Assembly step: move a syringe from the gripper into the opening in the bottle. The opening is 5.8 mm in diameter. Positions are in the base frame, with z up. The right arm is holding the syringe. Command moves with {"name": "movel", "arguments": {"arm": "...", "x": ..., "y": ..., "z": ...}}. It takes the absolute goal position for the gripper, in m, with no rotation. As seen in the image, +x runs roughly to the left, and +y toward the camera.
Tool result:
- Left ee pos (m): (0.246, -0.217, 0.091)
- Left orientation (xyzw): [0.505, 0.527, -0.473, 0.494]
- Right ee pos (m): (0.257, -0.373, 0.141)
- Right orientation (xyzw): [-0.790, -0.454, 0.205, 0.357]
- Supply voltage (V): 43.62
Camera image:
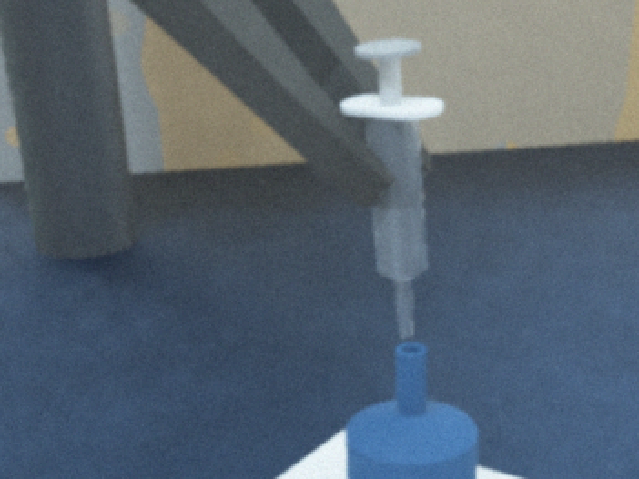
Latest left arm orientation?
[0.505, 0.527, -0.473, 0.494]
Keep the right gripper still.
{"name": "movel", "arguments": {"arm": "right", "x": 0.257, "y": -0.373, "z": 0.141}}
